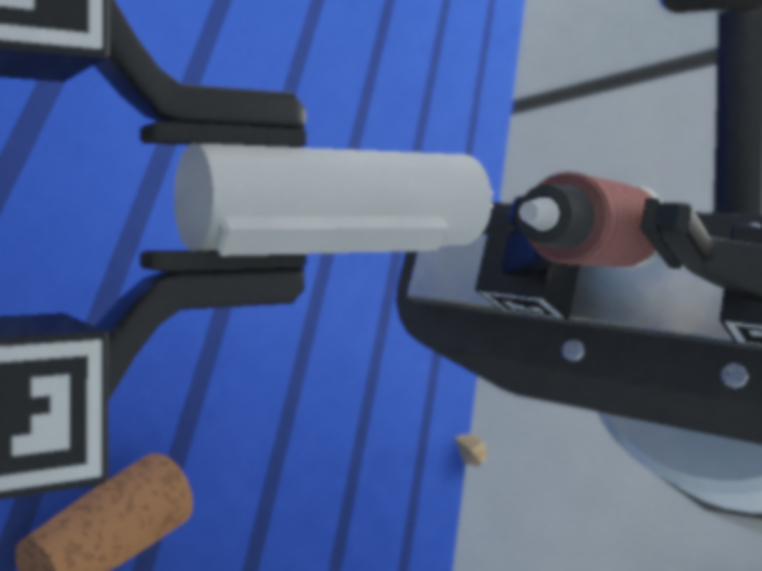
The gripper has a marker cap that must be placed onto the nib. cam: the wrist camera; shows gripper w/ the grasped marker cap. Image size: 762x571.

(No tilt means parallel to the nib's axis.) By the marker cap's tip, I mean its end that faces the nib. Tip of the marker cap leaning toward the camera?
Yes
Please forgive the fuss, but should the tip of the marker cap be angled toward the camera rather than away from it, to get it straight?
No
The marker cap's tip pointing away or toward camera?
toward
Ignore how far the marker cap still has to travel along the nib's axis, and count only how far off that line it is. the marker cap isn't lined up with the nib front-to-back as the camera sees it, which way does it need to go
forward, toward the camera
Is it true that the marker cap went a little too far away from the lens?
Yes
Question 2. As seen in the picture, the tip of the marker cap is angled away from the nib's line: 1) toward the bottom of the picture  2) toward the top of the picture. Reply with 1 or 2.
2
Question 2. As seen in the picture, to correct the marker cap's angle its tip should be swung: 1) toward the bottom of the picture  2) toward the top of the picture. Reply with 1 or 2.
1
